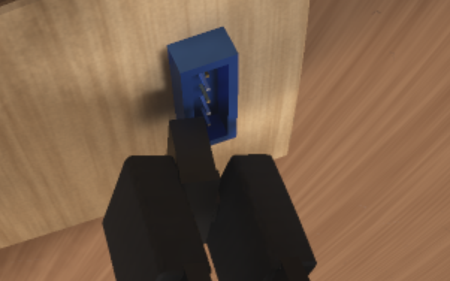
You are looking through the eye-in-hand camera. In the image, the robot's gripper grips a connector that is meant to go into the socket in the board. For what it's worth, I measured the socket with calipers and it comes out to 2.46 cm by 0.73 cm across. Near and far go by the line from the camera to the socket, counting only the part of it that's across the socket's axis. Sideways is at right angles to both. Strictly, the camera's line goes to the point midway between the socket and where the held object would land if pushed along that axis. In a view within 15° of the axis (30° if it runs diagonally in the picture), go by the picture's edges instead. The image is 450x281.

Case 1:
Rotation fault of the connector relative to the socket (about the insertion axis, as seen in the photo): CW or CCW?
CW
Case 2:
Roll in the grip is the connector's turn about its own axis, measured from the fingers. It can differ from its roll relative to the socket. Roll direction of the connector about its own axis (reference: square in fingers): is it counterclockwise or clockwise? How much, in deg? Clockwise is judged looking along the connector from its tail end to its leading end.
17° counterclockwise
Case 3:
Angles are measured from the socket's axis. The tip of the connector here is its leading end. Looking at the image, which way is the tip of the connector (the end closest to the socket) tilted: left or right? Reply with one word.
right
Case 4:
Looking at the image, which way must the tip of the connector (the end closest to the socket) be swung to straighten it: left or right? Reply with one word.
left
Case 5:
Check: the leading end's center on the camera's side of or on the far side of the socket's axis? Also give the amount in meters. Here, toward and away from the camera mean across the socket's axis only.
0.0063 m to the far side
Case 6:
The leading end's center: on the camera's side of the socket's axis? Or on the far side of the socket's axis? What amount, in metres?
0.0063 m to the far side
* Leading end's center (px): (182, 153)
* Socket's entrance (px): (211, 108)
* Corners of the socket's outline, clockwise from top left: (191, 76), (228, 64), (227, 135), (196, 145)
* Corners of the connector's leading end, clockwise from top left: (168, 119), (203, 115), (194, 182), (163, 185)
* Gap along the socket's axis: 0.0029 m
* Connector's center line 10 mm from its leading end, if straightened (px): (199, 196)
